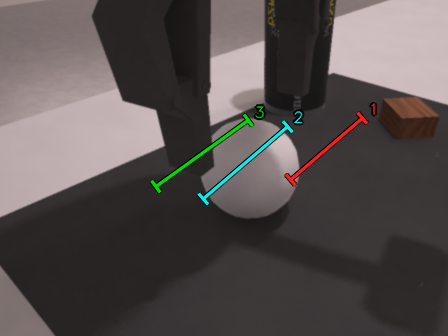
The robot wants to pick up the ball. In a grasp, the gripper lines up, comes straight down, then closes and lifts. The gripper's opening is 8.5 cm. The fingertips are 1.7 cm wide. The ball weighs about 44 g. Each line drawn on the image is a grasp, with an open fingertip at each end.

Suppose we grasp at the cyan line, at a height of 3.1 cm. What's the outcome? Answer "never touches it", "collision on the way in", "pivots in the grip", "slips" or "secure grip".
secure grip
